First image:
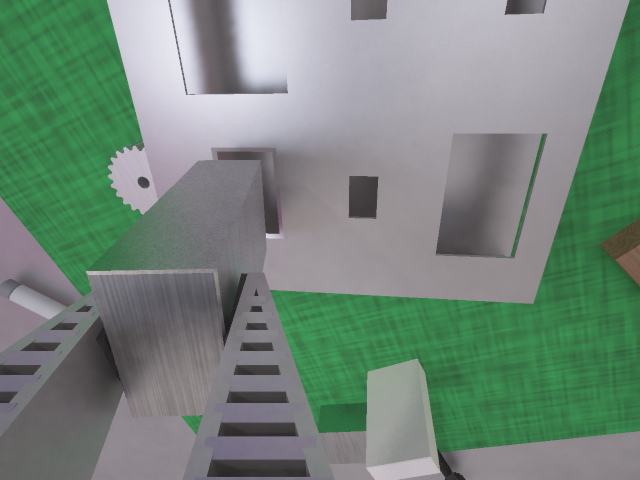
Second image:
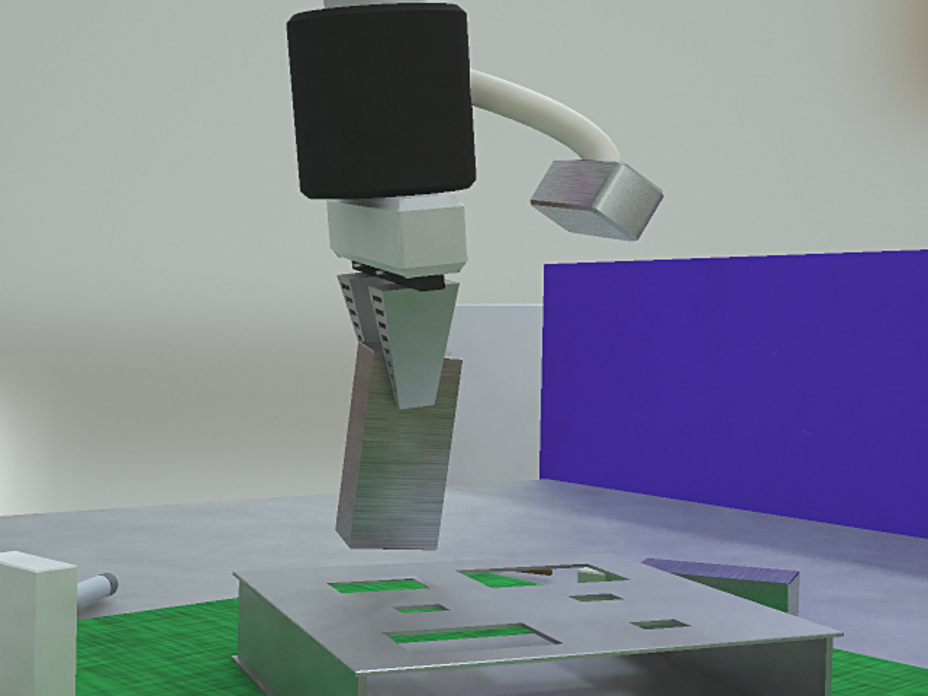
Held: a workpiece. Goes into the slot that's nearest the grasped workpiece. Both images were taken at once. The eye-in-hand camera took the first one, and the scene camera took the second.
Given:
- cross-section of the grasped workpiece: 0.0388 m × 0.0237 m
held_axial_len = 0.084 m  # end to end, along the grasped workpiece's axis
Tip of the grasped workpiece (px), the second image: (385, 540)
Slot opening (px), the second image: (379, 584)
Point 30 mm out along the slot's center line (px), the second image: (380, 514)
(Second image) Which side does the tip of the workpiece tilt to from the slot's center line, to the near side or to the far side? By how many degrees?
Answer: Far side, 8°
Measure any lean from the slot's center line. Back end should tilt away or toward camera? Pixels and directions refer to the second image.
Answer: away
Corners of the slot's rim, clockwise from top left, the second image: (326, 581), (413, 576), (432, 587), (343, 592)
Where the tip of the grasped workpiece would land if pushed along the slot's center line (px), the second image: (384, 583)
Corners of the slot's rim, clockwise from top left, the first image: (215, 152), (271, 152), (279, 234), (229, 233)
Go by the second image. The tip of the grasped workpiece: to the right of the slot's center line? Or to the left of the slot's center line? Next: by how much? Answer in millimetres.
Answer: Right, 2.4 mm
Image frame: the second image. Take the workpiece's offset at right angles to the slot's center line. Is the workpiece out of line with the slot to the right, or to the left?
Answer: right
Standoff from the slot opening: 18.5 mm
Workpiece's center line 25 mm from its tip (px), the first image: (223, 232)
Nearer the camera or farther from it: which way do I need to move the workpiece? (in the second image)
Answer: Nearer the camera.
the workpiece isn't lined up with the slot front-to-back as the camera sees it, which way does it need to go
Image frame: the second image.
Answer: forward, toward the camera
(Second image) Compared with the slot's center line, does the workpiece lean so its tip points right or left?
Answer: Left
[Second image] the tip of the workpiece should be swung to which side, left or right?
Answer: right
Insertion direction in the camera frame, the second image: [-0.02, 1.00, 0.01]
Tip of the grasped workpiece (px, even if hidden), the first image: (234, 206)
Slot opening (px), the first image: (249, 195)
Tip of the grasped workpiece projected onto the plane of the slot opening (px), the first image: (248, 190)
